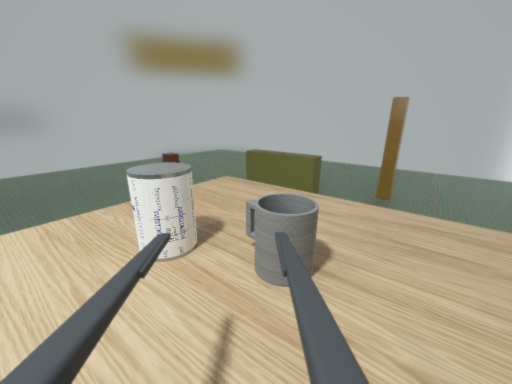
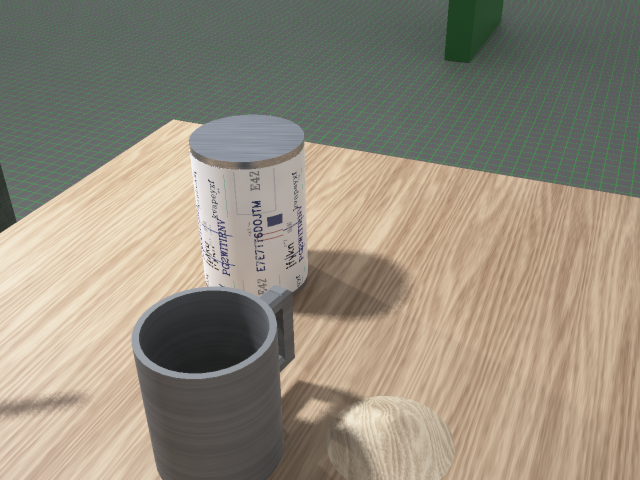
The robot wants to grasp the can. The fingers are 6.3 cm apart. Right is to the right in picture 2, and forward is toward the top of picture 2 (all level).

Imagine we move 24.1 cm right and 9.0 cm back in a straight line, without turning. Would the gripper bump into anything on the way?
No.
